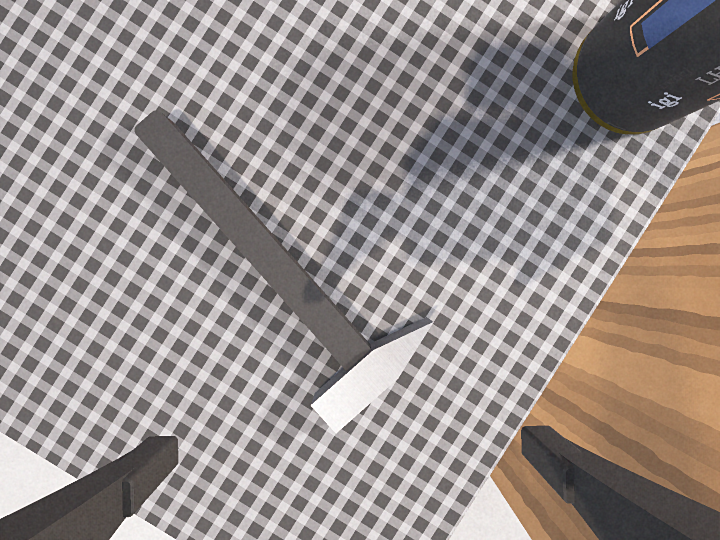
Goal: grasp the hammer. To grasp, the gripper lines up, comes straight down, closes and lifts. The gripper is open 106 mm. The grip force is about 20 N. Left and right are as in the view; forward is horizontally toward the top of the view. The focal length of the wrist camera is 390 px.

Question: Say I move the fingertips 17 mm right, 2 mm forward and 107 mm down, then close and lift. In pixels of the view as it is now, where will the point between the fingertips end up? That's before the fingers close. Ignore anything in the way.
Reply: (381, 358)

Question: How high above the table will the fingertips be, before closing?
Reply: 12 mm

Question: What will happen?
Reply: It's held firmly, and lifts cleanly.

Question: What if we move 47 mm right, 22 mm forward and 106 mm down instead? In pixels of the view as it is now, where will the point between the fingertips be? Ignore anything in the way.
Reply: (431, 324)

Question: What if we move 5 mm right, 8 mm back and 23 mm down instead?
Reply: (365, 438)

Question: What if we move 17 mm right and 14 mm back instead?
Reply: (405, 488)

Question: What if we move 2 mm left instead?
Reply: (345, 445)

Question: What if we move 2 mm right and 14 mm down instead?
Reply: (358, 426)

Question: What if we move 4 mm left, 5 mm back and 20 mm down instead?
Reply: (340, 434)

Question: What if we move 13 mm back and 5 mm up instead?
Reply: (351, 496)
